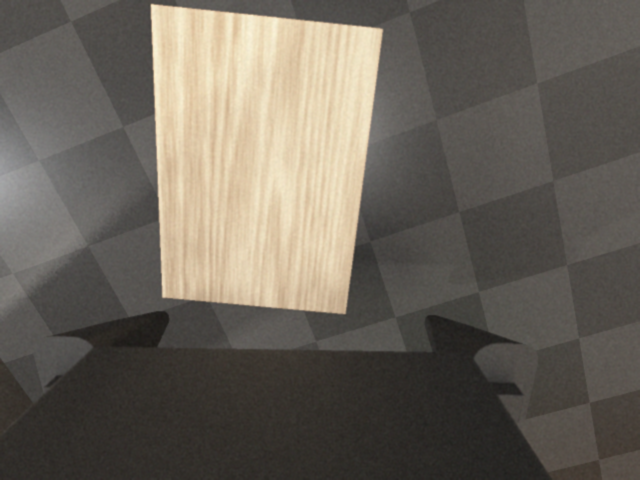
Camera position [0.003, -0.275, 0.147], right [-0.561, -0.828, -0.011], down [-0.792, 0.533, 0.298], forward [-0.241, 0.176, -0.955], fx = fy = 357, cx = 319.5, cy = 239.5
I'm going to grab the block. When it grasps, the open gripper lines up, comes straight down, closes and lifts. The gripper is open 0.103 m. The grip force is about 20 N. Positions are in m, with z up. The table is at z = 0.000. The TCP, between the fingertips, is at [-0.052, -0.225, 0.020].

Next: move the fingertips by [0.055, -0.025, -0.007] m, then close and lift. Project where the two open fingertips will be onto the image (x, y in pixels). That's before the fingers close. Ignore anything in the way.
[130, 166] and [406, 170]

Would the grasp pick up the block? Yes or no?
Yes

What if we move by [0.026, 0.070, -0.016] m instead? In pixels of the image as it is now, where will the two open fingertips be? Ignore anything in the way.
[32, 331] and [254, 335]

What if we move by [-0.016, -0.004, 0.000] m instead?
[202, 340] and [453, 344]

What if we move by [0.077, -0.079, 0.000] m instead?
[196, 10] and [527, 13]

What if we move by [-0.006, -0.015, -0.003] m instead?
[209, 305] and [462, 309]

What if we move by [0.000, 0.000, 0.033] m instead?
[126, 369] and [452, 374]
